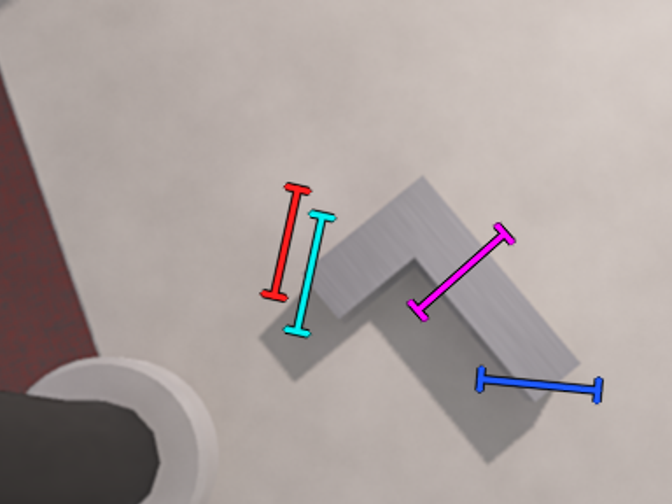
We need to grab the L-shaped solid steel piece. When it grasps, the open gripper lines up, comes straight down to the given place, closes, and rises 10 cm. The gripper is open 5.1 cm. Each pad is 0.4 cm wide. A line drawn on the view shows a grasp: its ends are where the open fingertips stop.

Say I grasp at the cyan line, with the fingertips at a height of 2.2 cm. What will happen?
It slips out as the fingers close.
